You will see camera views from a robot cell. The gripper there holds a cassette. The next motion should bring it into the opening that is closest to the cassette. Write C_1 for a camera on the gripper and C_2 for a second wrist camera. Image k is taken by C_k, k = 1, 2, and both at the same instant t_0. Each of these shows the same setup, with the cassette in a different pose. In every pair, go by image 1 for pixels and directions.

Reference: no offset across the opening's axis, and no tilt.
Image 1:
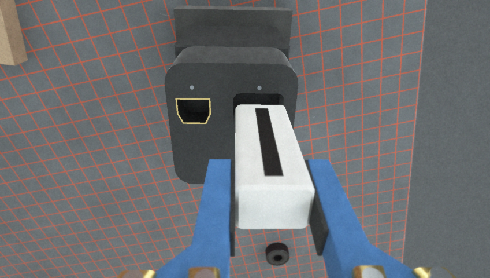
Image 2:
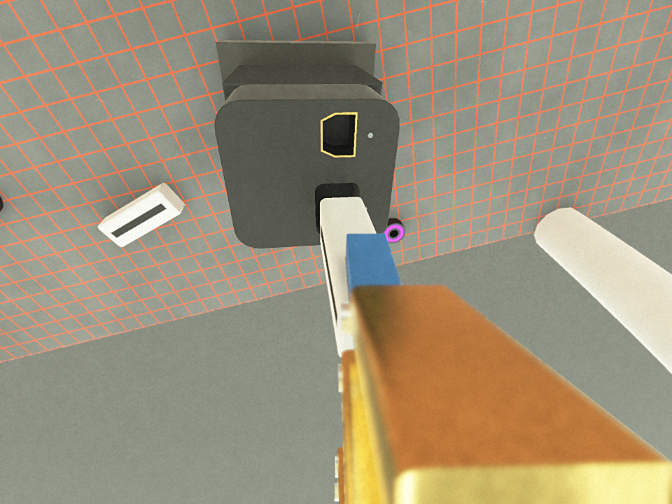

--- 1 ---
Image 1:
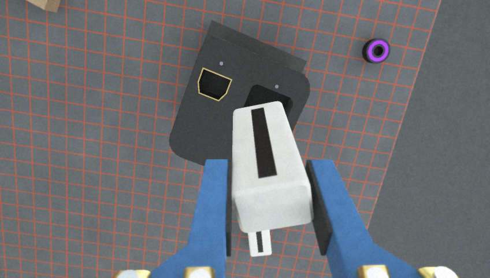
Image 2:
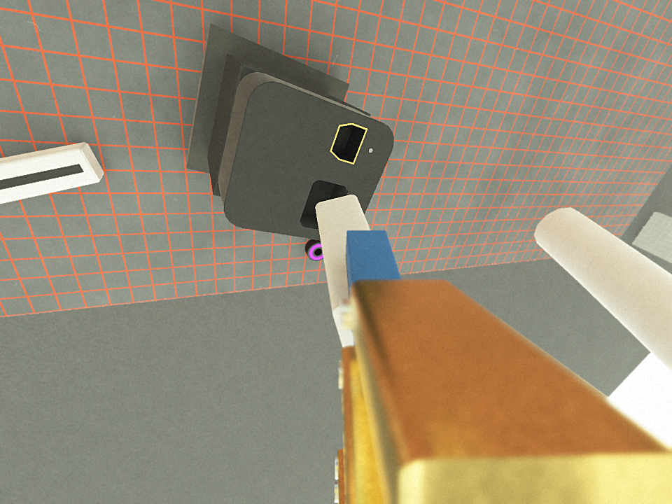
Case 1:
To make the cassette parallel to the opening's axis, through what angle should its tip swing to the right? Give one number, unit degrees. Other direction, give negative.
1.0

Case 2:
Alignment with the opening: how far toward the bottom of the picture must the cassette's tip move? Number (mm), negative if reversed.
-1.5

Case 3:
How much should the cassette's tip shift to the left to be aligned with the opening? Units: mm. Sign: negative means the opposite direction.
-5.8

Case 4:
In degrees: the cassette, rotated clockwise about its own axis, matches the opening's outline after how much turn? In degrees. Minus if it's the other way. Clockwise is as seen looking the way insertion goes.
33.7

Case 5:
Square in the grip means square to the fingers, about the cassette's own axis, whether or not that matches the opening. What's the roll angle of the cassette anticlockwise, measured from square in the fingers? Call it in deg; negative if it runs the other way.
12.5

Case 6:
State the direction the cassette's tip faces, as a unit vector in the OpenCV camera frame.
[-0.03, -0.49, 0.87]

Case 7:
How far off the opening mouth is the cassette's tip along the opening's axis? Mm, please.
26.3 mm

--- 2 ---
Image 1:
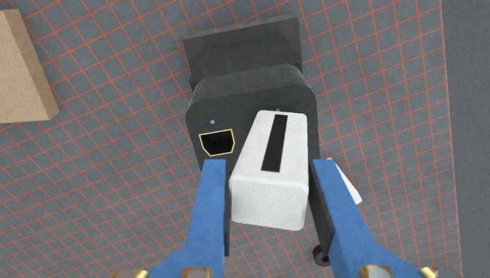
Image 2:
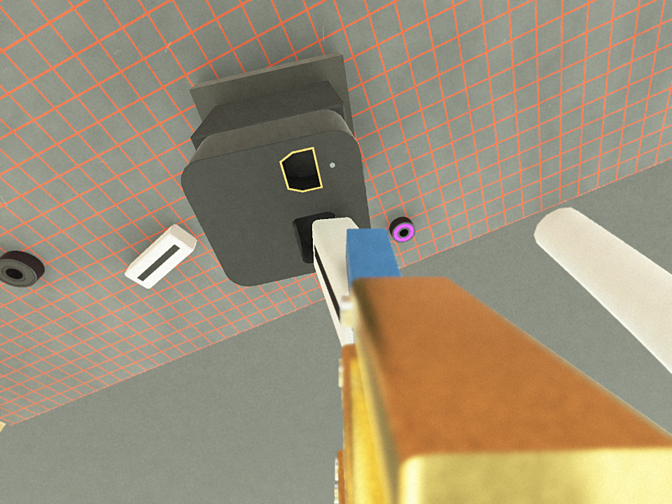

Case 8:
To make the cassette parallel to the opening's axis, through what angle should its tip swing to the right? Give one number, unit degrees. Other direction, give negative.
-9.9

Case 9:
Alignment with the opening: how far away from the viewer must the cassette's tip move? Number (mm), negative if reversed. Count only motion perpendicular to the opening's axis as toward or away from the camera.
5.8

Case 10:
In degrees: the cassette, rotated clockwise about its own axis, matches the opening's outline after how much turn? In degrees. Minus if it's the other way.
-11.3

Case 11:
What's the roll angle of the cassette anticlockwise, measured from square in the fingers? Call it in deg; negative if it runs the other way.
-0.5

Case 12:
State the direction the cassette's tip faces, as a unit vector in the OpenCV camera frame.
[0.18, -0.41, 0.89]

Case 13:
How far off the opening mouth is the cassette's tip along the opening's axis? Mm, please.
6.1 mm

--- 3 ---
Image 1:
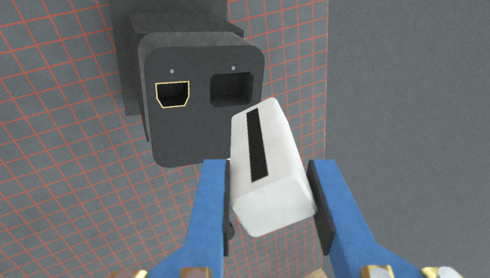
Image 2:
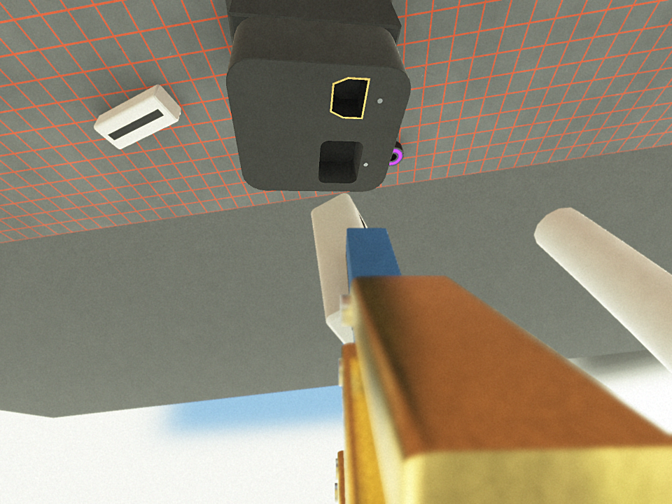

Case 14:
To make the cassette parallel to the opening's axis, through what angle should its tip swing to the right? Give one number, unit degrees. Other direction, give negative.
-20.3

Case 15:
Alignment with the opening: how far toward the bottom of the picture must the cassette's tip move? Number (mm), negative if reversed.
-2.7

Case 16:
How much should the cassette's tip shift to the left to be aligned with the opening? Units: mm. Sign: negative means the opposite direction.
1.8

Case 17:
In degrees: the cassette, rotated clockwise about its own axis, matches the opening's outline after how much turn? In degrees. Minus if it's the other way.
31.4

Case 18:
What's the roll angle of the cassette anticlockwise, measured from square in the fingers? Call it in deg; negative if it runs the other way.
28.7

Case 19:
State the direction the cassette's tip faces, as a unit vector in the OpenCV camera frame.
[-0.03, -0.49, 0.87]

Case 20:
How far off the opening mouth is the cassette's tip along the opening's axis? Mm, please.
33.8 mm
